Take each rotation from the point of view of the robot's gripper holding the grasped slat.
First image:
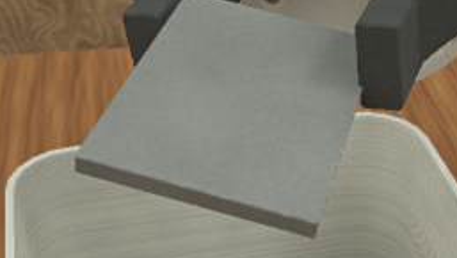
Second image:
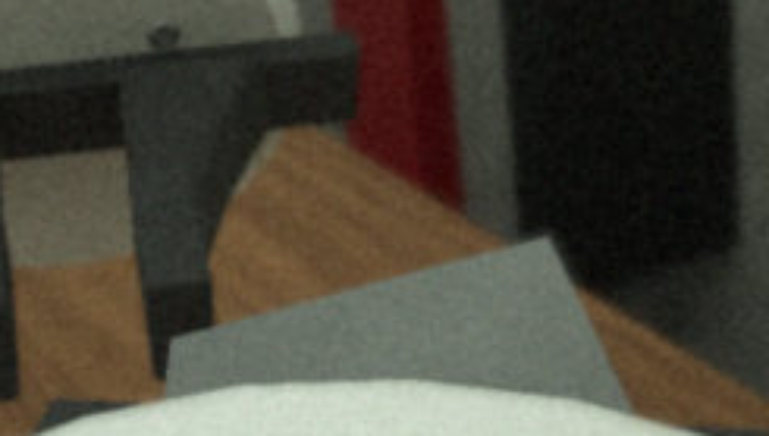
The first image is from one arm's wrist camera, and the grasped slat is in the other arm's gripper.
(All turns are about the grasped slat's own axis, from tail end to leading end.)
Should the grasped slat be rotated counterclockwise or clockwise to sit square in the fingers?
clockwise

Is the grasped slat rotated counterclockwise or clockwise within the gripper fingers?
counterclockwise
